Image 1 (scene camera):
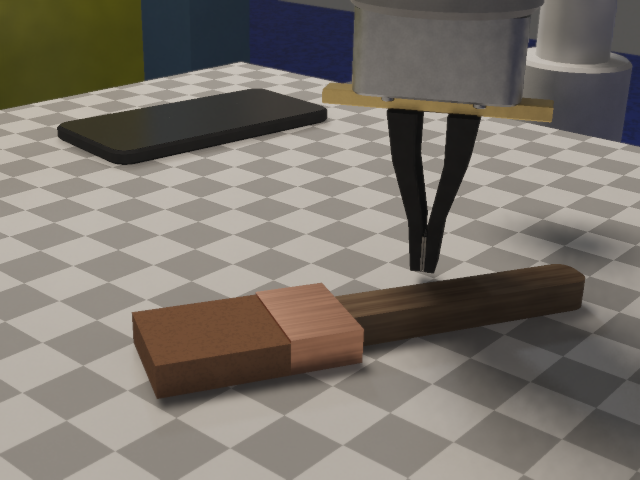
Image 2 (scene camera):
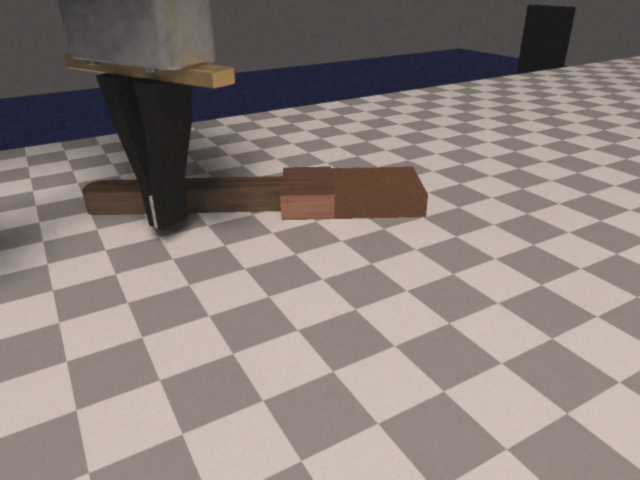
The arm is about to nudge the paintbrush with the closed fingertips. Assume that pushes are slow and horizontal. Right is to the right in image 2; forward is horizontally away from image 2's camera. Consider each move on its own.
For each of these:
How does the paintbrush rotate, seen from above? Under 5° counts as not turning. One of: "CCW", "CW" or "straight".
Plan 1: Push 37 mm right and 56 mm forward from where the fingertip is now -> CW
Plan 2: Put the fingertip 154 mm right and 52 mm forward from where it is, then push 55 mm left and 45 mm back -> CW
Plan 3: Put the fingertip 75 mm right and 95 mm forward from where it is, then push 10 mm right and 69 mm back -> CW
